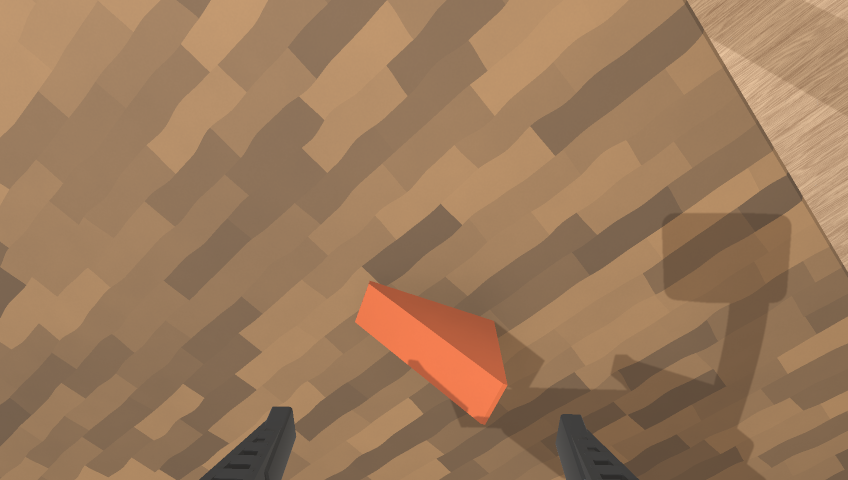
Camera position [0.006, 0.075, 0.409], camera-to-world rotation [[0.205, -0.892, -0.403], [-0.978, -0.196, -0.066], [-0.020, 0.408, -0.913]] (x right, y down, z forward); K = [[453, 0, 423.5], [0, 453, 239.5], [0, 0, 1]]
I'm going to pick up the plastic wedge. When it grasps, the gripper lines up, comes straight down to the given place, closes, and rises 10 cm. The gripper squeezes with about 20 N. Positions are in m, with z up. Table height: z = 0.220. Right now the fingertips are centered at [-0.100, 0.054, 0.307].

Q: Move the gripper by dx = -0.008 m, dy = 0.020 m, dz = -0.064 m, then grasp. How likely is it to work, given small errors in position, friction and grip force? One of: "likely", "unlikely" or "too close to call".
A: unlikely

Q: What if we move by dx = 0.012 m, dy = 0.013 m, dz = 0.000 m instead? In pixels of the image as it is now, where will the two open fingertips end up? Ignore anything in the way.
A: [253, 385] and [527, 392]
